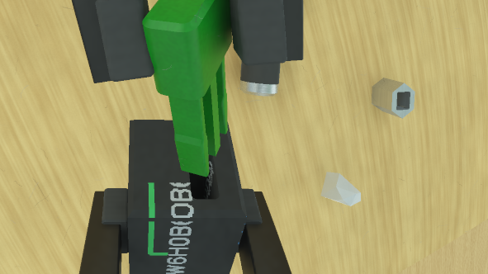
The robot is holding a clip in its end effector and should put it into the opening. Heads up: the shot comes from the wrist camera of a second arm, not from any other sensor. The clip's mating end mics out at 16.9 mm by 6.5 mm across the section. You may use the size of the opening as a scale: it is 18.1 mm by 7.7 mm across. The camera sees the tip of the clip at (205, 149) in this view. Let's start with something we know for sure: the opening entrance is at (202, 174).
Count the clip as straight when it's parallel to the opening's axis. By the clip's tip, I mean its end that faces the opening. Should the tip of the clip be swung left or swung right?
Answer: It should be swung left.

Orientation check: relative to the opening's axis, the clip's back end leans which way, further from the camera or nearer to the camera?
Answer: Nearer

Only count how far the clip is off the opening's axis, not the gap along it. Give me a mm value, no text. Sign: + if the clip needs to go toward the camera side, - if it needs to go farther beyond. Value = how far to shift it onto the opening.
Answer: -10

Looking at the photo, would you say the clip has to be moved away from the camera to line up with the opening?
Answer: Yes

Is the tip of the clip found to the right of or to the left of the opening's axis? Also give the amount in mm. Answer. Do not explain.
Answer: 0 mm

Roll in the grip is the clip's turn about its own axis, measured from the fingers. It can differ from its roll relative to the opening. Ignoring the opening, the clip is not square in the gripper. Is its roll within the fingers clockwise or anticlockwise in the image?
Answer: Clockwise

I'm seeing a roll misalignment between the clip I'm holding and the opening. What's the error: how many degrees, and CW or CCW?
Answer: 26° CW

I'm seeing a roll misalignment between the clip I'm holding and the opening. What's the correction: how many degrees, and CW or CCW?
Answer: 26° CCW

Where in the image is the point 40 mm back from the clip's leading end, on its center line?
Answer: (188, 3)

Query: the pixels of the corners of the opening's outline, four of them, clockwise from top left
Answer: (186, 152), (212, 152), (219, 199), (191, 199)

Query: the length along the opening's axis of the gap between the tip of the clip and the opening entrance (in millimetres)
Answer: 19 mm

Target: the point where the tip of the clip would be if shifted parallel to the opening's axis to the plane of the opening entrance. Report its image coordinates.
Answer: (197, 199)

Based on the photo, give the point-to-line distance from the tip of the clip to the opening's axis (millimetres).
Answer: 10 mm
